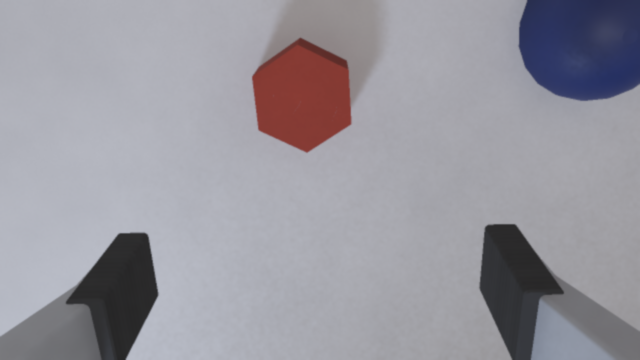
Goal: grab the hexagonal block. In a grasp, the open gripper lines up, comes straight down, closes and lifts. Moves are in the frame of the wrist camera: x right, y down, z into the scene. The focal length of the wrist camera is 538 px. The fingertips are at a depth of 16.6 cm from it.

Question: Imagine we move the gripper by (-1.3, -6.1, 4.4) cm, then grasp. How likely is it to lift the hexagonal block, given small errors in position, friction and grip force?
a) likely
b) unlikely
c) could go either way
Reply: a

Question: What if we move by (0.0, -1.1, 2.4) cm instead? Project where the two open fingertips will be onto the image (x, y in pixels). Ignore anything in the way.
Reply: (175, 223) and (460, 216)

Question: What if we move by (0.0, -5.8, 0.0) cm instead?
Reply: (154, 77) and (481, 67)

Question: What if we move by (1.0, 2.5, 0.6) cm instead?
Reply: (191, 338) and (507, 333)

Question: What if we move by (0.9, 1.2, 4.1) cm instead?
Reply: (210, 279) and (472, 274)

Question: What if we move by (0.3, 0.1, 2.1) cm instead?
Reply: (182, 257) and (472, 251)

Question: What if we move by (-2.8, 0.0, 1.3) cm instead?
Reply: (81, 260) and (384, 253)
